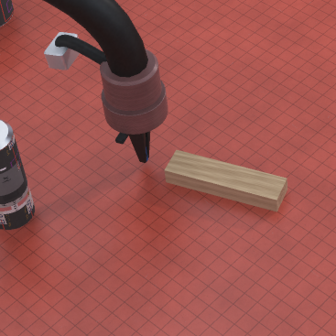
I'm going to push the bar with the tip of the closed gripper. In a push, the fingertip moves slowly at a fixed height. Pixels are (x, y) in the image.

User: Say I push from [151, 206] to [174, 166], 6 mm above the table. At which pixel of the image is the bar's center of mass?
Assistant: [225, 180]

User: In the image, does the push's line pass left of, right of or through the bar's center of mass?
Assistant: Left of it

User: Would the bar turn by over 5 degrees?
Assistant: Yes
